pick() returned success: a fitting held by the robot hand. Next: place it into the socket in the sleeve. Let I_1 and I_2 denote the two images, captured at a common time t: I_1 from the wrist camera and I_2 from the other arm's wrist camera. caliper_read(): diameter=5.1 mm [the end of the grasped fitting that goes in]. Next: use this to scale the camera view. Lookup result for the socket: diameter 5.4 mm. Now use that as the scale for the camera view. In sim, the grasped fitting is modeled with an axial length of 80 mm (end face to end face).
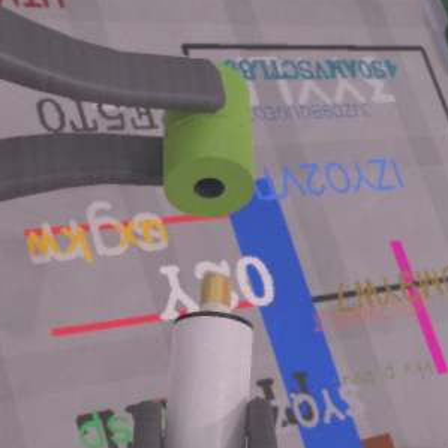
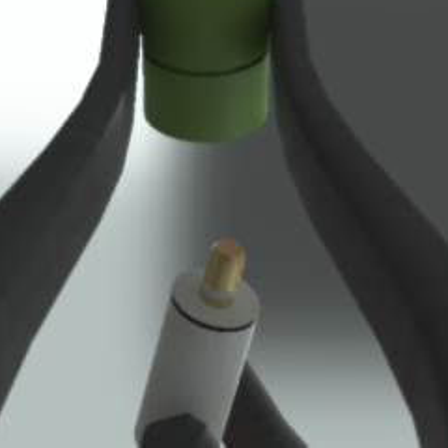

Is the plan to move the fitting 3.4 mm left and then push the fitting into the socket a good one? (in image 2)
Not yet. Tilt the fitting's back end 13° right and 2° to the far side, pivoting on its tip. Then make that move, and push it straight in.
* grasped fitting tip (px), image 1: (217, 278)
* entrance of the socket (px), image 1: (209, 188)
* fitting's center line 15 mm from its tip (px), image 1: (210, 364)
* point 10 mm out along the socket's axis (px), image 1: (210, 232)
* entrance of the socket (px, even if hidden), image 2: (205, 109)
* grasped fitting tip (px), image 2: (229, 247)
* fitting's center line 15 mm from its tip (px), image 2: (205, 334)
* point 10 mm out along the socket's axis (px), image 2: (205, 174)
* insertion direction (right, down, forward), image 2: [0.00, -0.93, -0.37]
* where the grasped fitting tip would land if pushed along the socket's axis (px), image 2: (231, 109)
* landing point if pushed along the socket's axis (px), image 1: (214, 175)
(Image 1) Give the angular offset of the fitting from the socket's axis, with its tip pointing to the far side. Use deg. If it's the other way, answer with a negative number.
-12
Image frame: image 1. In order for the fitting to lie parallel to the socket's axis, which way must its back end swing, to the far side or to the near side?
near side
